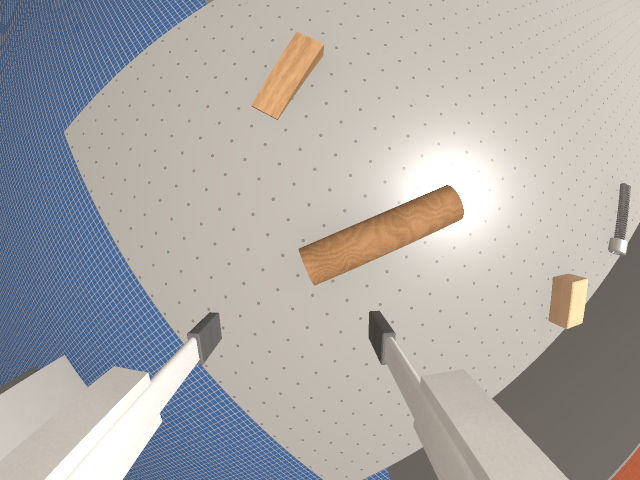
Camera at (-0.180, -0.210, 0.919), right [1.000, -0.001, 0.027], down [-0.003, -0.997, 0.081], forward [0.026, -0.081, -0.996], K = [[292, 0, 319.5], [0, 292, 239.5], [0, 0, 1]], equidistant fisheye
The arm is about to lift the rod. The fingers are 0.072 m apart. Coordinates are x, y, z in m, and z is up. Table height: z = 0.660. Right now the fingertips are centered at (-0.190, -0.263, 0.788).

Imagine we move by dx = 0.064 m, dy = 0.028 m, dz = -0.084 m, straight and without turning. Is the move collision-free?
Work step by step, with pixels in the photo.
Path of the gripper's tip: (293, 327) to (384, 248)
Height above the table: 0.128 m to 0.044 m
Nothing is in the way.
Answer: Yes

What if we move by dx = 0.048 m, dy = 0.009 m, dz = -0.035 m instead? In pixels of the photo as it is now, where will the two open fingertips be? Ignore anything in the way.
(316, 291) and (432, 286)

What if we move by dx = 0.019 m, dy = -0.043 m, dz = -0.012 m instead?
(266, 388) and (392, 383)
